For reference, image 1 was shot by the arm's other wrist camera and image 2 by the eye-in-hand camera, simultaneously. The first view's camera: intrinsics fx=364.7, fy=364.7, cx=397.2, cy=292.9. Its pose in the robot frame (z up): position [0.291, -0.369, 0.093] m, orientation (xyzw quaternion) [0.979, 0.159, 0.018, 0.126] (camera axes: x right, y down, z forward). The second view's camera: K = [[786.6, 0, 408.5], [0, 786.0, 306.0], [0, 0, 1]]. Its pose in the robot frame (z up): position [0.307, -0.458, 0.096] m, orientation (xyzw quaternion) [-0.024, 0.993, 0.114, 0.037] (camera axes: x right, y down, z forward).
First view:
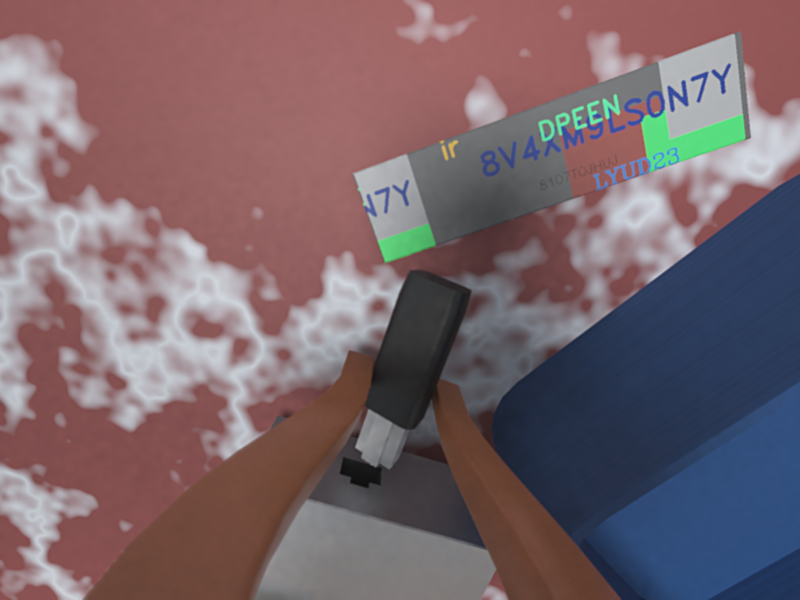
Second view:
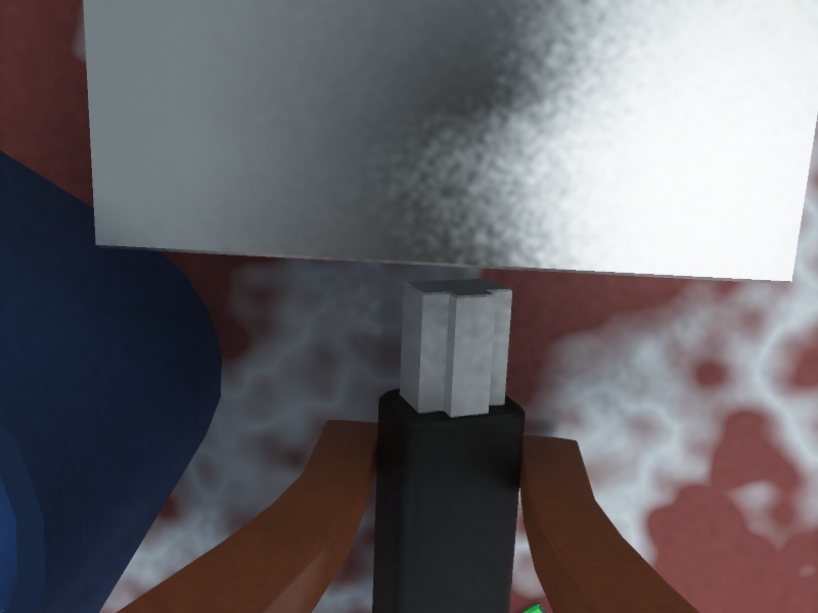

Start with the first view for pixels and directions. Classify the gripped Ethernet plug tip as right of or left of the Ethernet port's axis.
Right
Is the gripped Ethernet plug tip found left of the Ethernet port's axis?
No
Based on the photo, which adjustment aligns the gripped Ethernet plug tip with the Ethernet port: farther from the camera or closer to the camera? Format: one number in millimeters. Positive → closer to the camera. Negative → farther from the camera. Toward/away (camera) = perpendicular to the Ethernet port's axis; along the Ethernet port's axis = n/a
3
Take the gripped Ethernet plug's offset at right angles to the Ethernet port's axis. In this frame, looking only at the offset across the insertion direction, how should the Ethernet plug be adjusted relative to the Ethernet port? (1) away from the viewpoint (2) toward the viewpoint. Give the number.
2
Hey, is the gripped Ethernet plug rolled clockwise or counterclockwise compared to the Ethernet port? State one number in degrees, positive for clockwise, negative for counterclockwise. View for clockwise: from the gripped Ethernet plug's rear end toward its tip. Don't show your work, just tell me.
25
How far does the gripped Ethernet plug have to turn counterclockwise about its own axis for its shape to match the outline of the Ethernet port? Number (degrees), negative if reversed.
25
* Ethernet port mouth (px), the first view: (361, 470)
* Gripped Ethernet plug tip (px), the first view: (377, 453)
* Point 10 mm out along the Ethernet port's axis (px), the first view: (371, 442)
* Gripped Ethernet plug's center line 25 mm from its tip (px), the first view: (404, 379)
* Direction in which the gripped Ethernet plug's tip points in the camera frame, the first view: [-0.32, 0.92, 0.23]
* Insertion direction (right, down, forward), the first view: [-0.32, 0.92, 0.24]
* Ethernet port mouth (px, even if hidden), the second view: (484, 246)
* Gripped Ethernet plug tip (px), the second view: (457, 285)
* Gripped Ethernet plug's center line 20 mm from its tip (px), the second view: (449, 437)
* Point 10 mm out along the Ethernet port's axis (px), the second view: (479, 329)
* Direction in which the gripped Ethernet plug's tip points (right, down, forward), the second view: [0.04, -0.97, -0.24]
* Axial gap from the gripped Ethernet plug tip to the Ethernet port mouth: 5 mm
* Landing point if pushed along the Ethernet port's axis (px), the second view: (459, 242)
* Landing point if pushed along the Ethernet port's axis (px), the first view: (371, 467)
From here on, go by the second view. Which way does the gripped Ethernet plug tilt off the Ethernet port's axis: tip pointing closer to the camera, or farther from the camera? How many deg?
1 deg closer
